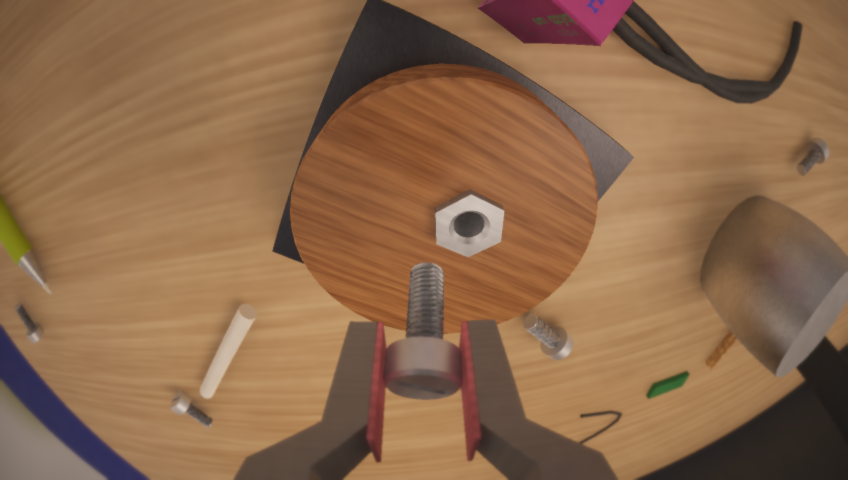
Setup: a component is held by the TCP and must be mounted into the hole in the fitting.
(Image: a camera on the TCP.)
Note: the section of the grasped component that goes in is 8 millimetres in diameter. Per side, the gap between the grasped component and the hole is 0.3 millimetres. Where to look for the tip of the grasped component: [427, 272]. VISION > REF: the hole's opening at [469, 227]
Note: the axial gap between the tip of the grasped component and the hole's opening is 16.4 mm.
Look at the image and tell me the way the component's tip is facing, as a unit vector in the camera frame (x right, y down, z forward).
[0.04, -0.71, 0.70]
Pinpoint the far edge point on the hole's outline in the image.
[470, 240]
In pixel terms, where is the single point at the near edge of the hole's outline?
[468, 214]
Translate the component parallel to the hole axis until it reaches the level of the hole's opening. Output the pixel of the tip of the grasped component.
[426, 230]
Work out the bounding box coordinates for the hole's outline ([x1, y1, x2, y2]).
[453, 214, 485, 240]
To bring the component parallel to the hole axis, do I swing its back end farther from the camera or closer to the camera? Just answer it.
Closer
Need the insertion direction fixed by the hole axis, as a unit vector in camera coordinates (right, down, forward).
[0.00, -0.62, 0.78]
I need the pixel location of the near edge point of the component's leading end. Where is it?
[425, 261]
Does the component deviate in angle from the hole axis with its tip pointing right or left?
Right
